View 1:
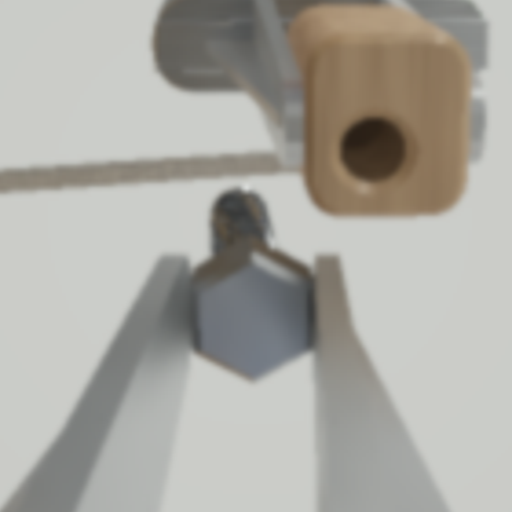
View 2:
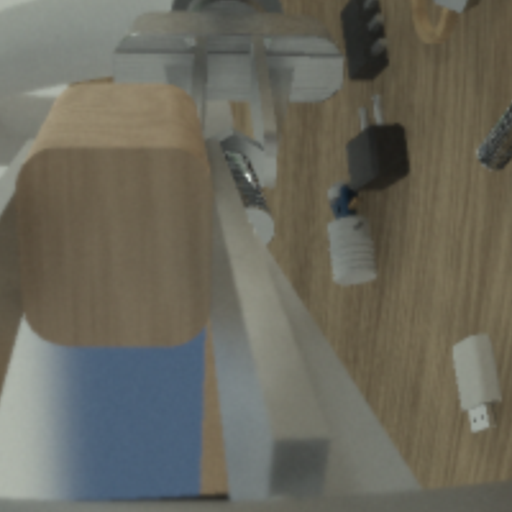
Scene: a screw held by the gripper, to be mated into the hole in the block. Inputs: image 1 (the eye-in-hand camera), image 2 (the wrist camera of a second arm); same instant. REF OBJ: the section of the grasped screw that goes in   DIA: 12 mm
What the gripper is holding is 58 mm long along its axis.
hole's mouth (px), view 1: (374,152)
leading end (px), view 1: (238,214)
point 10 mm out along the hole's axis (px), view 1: (381,163)
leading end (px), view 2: (251,229)
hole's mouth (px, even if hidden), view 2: (138,181)
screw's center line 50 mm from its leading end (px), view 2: (231,167)
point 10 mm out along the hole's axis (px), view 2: (139,168)
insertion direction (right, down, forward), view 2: [0.00, 0.25, -0.97]
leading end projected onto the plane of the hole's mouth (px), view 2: (251,230)
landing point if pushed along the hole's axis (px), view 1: (238,214)
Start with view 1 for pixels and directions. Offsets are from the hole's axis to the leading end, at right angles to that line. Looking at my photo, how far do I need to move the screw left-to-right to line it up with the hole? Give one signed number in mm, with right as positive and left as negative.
+29.4 mm
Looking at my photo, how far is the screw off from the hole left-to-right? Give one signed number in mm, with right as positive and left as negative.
-29.4 mm
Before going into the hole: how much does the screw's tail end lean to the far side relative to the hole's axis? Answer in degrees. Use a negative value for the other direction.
0
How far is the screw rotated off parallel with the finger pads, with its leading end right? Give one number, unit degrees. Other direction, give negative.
-5
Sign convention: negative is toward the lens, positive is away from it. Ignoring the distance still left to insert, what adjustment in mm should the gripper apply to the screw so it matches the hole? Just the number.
-3.1
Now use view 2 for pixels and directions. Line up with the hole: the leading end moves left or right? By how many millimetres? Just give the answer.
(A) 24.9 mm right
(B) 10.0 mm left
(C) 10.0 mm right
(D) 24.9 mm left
D
